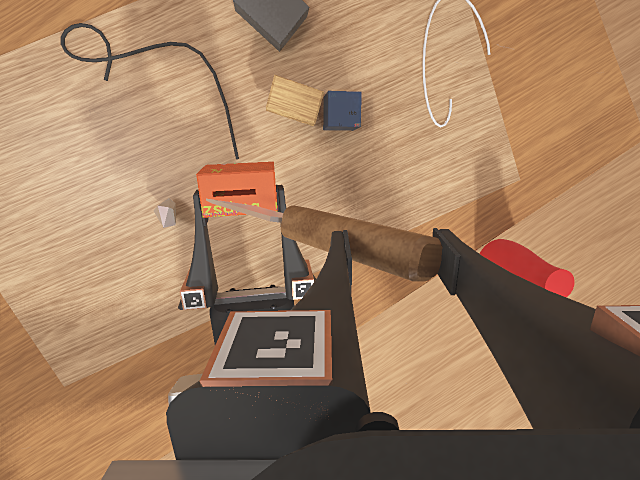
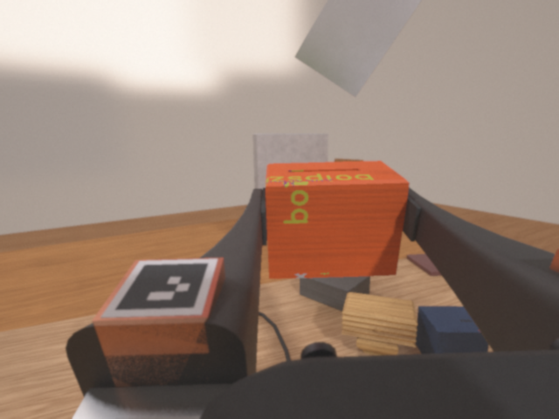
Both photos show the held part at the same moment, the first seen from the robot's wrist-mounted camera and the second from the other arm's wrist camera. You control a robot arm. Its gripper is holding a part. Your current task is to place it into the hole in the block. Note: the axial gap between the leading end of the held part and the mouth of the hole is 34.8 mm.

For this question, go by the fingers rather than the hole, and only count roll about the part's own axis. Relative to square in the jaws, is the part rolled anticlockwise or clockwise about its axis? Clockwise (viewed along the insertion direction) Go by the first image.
Clockwise

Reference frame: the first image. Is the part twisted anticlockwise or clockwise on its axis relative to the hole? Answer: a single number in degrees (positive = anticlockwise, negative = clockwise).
-18

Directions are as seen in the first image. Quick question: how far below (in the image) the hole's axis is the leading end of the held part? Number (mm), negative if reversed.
-2.3

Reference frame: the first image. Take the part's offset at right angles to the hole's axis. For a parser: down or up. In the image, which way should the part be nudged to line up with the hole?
down

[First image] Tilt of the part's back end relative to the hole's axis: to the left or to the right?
Right

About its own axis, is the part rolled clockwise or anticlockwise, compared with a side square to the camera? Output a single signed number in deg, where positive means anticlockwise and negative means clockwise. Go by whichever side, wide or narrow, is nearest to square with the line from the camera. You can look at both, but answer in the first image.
7

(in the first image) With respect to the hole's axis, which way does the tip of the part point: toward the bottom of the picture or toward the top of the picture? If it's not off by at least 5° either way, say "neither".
neither

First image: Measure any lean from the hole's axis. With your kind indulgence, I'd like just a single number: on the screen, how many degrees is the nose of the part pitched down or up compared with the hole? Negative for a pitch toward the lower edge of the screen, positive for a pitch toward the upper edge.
-3°
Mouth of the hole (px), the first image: (234, 193)
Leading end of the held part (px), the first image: (227, 202)
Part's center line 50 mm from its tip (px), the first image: (276, 216)
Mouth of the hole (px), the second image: (323, 169)
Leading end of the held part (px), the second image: (324, 77)
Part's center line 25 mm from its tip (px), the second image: (366, 11)
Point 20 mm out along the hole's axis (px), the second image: (325, 119)
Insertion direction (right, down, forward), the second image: [0.02, 0.92, 0.38]
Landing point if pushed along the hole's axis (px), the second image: (321, 168)
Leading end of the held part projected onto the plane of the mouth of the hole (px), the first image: (233, 189)

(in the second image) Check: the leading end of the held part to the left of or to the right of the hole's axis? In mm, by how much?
Left, 0.8 mm
